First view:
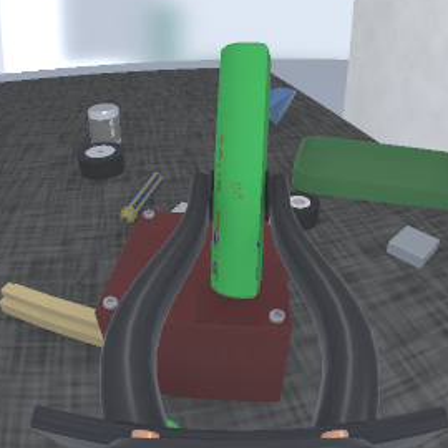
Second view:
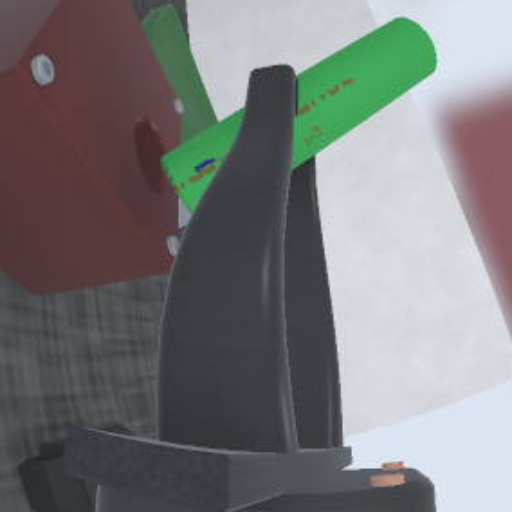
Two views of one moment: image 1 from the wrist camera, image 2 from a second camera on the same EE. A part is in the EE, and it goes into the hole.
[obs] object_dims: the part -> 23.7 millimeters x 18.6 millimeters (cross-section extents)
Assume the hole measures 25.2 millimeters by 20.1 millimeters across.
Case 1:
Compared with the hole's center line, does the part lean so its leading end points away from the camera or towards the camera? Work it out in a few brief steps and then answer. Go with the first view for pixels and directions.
If it were straight, the part would be seen about 46° from end-on
It's seen about 70° from end-on
Its tail end leans 70 - 46 = 24° away from the camera, so its leading end points towards the camera
=> towards
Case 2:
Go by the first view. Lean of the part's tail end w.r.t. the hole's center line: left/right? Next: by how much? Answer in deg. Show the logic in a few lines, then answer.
Leading end at (241, 288)
50 mm back along its center line: (246, 160)
If it were straight, that would be at (244, 174)
The difference has a component of 1.9 px right
At about 2.89 px/mm, that's 1.9 / 2.89 = 0.7 mm
Its tail end leans asin(0.7 / 50) = 1° that way, so its leading end points left
=> 1° right
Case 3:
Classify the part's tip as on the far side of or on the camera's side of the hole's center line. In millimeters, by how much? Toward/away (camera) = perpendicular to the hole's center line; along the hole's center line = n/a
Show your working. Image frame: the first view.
The first view: leading end at (241, 288), hole at (242, 274)
The second view: leading end at (180, 195), hole at (154, 156)
Let g be the gap along the axis, d the offset away from the first view's camera, and s the offset to the right in the first view
s ≈ -0.2 mm
In the first view it looks -5.6 mm out along the axis: 0.74 g + 0.67 d = -5.6
In the second view it looks 12.6 mm across the axis (down is positive): -0.67 d + 0.74 s = 12.6
Solving: g = 9.7 mm, d = -19.0 mm
=> 19.0 mm to the camera's side
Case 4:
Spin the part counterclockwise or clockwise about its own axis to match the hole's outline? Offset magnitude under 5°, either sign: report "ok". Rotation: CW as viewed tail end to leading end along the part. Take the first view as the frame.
counterclockwise
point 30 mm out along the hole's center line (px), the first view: (243, 218)
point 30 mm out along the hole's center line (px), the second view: (241, 130)
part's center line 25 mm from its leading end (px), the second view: (252, 149)
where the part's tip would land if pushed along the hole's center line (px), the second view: (150, 203)
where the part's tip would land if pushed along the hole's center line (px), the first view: (241, 304)
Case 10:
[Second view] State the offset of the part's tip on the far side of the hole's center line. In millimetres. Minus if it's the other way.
-13.7
